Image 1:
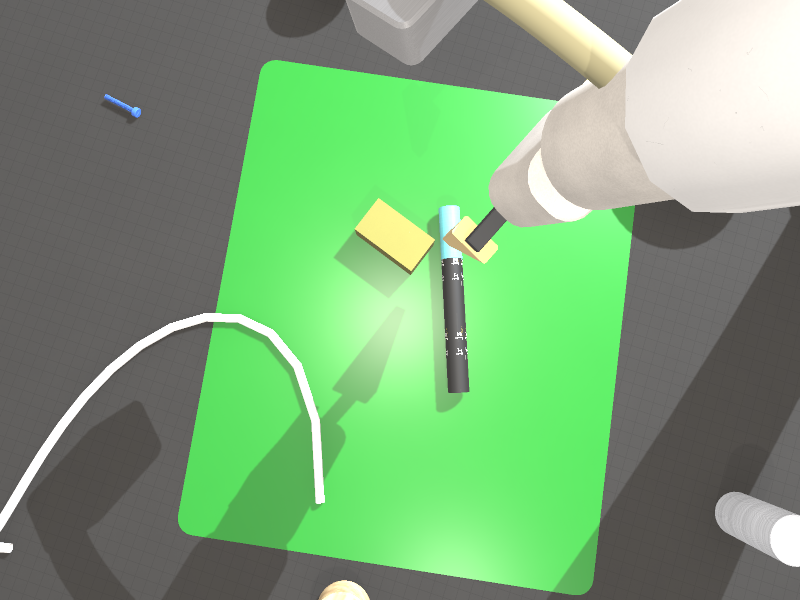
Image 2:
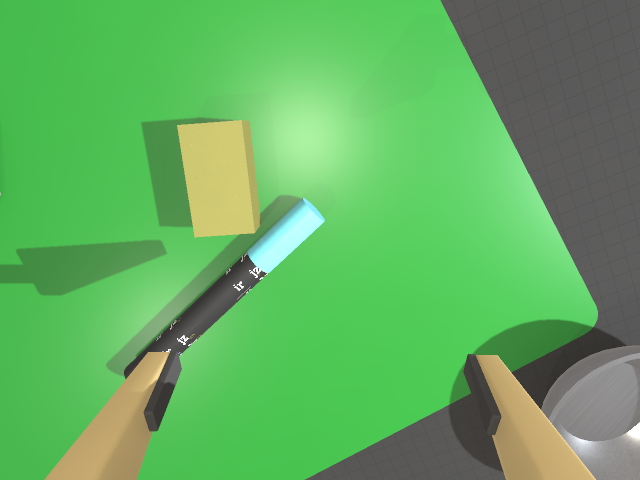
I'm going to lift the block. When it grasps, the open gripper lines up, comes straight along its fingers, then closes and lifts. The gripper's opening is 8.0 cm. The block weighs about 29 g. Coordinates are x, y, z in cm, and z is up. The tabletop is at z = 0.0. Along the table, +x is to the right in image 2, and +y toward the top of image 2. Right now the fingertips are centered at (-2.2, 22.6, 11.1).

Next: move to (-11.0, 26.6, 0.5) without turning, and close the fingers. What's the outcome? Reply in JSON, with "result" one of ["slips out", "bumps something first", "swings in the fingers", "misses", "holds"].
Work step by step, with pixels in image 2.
Open fingertips: (71, 177) and (228, 178)
Their height above the table: 0.5 cm
Way in: a finger hits the block at (223, 197).
Answer: {"result": "bumps something first"}

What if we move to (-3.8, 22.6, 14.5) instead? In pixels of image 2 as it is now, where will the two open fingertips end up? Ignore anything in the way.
(44, 447) and (437, 452)

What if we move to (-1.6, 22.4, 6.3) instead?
(236, 300) and (439, 302)
